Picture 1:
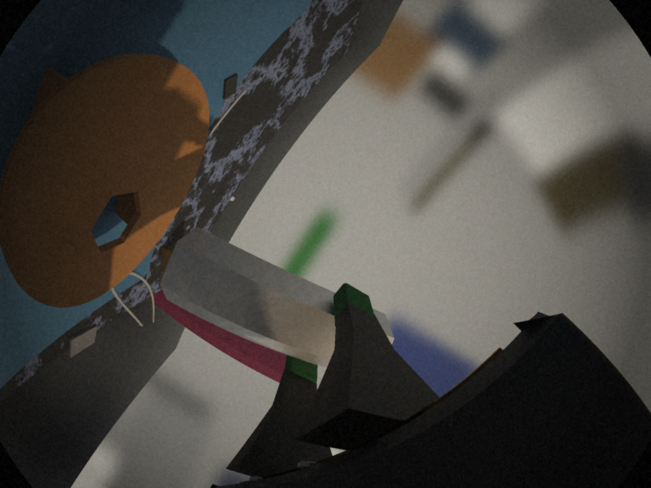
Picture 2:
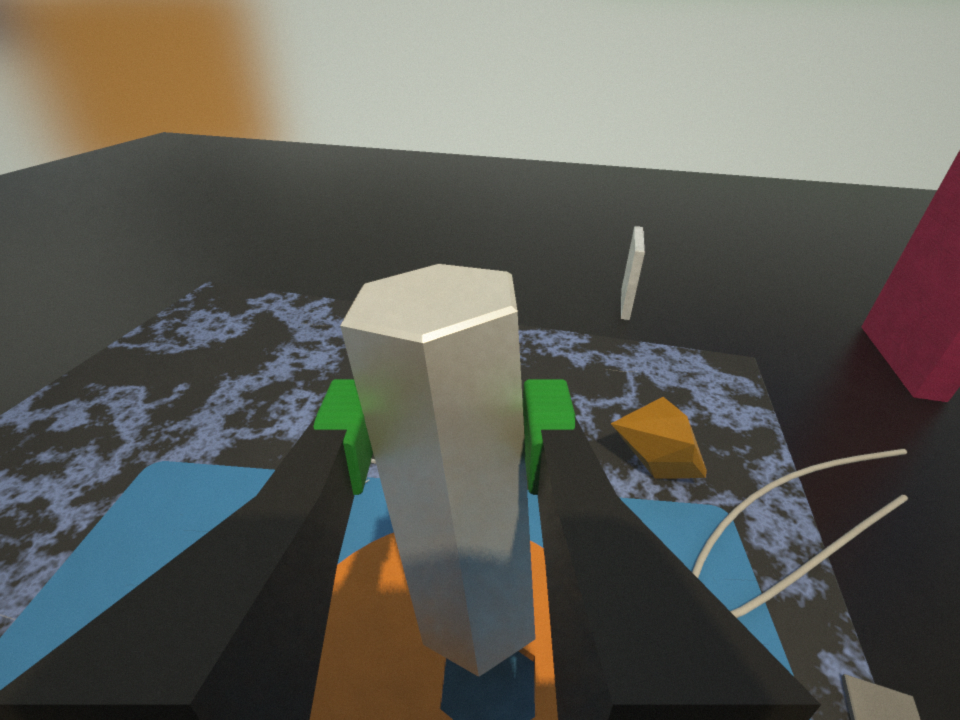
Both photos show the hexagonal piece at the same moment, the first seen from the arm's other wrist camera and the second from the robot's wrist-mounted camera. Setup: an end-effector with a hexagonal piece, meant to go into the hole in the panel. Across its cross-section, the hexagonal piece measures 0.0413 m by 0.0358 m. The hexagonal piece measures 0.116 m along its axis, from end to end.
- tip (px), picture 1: (179, 262)
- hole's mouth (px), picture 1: (118, 222)
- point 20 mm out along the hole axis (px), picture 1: (139, 241)
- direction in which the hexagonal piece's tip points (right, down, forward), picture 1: [-0.88, -0.43, -0.21]
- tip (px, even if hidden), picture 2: (479, 613)
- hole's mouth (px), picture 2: (489, 681)
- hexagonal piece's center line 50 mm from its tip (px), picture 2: (463, 507)
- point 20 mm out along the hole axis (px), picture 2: (490, 657)
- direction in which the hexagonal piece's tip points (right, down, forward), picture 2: [0.09, 0.86, 0.50]
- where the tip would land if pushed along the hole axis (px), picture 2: (477, 674)
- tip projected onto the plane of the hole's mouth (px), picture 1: (122, 214)

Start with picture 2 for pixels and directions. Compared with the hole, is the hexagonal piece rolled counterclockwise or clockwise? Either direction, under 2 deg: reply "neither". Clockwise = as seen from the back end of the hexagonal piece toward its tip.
counterclockwise

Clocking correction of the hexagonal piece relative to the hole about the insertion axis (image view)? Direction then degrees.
CW 3.7 deg

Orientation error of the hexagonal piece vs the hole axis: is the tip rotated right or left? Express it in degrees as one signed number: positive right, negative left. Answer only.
+6.2

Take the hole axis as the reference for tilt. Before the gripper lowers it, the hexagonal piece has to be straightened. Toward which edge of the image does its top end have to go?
Right

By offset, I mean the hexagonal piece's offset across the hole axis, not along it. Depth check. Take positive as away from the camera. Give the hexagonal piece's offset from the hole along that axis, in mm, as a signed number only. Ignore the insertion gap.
+2.1

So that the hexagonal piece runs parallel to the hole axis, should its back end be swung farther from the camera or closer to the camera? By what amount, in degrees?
closer, 5.3 deg

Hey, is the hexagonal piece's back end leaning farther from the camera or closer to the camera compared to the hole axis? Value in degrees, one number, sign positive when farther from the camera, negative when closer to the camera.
+5.3

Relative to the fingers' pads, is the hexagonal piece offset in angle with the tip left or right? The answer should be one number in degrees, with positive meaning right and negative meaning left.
+5.1
